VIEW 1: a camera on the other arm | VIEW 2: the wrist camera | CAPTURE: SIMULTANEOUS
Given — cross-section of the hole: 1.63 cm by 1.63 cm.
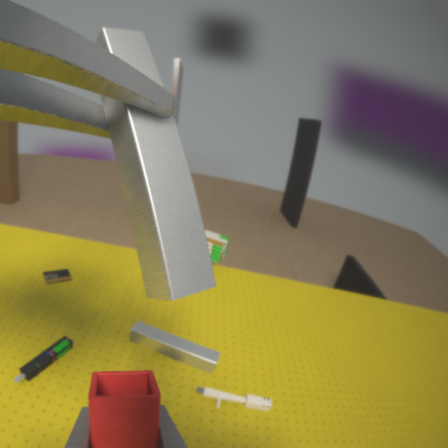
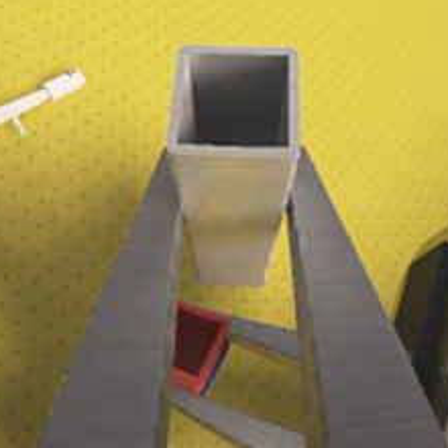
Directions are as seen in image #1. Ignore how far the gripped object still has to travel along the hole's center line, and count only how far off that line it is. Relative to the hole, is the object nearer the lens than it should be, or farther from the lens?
Nearer
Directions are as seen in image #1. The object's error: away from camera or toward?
Toward the camera.
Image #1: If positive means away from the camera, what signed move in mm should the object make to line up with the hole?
+3 mm
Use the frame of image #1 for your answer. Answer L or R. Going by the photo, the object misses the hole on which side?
R
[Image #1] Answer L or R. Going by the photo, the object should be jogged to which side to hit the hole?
L
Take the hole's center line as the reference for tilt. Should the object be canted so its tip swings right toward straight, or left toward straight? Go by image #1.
Left
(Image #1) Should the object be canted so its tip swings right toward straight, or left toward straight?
Left
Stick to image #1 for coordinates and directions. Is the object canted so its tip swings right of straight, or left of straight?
Right
